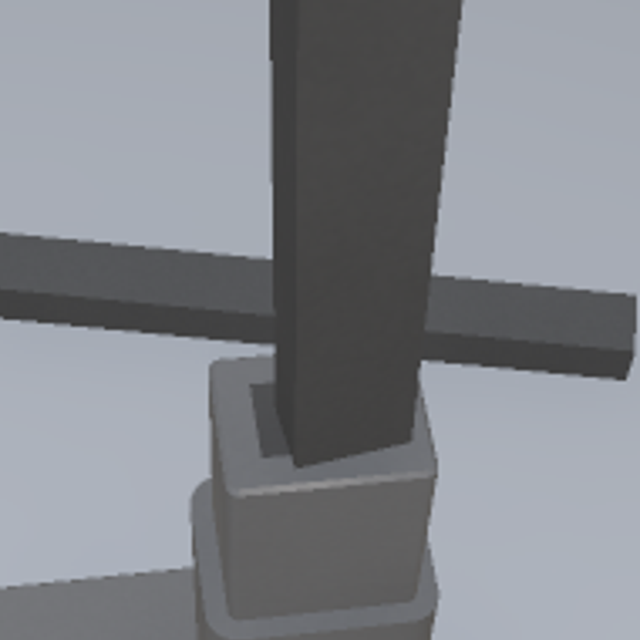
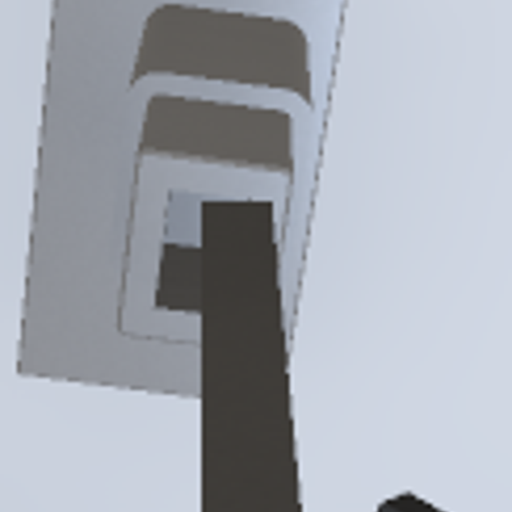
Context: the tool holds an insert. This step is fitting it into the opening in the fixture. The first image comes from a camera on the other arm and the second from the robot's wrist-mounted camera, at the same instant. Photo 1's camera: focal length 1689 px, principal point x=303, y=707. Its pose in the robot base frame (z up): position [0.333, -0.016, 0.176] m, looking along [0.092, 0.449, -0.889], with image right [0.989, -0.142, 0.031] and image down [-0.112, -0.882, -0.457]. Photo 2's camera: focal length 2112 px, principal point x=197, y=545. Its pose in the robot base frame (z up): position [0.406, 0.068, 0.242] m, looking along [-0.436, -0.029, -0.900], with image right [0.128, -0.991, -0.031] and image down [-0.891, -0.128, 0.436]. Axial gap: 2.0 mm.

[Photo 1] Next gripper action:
Swing the insert's back end 2 degrees farther from the camera, pivoting on its tip. Twist it 7 degrees clockwise, as seen from its back end. Move the insert 1.7 mm left and 2.4 mm farther from the camera. Then guide it straight in.
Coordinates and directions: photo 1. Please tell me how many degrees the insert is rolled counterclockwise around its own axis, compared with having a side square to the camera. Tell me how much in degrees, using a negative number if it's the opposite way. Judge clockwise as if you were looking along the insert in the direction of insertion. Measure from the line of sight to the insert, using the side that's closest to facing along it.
18
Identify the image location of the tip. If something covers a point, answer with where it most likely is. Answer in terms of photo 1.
x=343, y=424
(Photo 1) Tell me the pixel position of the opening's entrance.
x=322, y=414
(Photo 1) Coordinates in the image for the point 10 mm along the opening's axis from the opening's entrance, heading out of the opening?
x=327, y=332
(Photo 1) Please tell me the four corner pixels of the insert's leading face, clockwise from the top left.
x=275, y=407, x=389, y=381, x=411, y=442, x=295, y=469
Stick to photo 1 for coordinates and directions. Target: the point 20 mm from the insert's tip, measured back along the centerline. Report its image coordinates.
x=351, y=254
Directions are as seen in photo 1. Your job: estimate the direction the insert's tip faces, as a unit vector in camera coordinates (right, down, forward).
[-0.01, 0.42, 0.91]
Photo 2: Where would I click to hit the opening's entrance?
x=203, y=254
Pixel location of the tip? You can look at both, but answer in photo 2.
x=235, y=253
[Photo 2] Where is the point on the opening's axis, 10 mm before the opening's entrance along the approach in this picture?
x=199, y=292
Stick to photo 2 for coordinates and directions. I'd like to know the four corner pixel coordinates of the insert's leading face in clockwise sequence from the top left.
x=200, y=200, x=271, y=200, x=269, y=305, x=200, y=305
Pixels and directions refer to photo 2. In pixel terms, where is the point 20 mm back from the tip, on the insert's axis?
x=240, y=342
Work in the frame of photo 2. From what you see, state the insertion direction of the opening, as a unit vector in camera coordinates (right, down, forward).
[0.03, -0.44, 0.90]
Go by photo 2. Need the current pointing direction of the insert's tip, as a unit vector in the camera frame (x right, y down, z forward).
[0.00, -0.47, 0.89]
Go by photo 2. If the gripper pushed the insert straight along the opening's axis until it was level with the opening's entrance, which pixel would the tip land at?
x=236, y=246
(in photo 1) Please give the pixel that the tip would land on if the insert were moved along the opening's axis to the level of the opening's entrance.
x=341, y=440
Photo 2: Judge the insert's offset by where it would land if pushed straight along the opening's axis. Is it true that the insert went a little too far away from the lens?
No
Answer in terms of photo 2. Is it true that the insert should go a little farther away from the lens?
Yes
